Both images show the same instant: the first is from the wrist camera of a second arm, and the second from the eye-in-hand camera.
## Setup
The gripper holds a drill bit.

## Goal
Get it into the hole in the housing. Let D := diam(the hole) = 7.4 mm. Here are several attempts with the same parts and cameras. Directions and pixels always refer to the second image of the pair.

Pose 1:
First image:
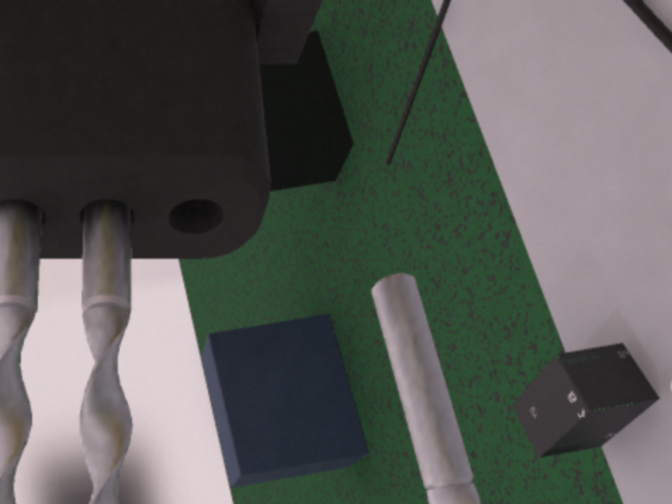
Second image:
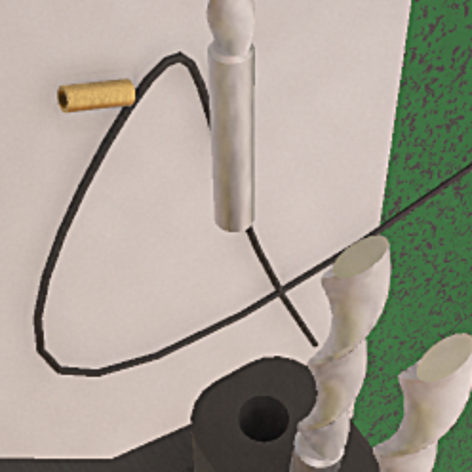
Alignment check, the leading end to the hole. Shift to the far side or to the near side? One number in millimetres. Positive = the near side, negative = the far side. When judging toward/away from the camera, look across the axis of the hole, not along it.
34.7
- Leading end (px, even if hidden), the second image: [234, 221]

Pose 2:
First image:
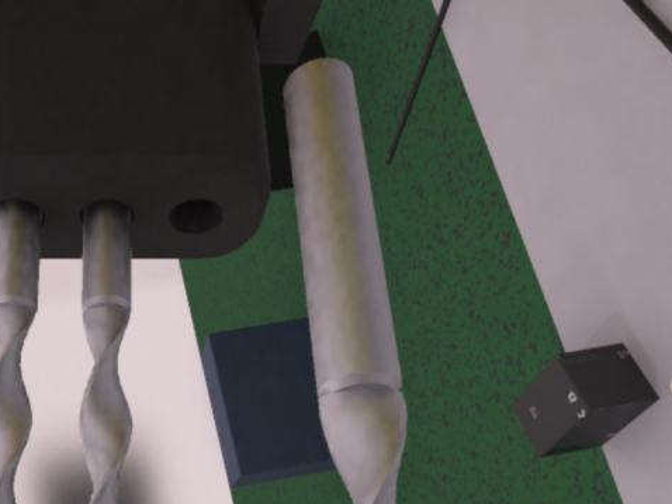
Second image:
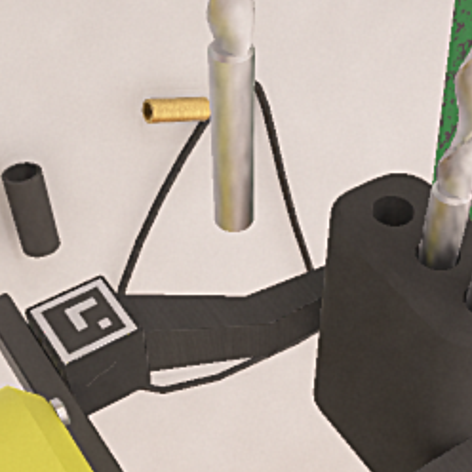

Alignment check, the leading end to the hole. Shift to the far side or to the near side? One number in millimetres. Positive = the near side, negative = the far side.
-10.0
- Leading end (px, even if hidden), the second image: [234, 221]
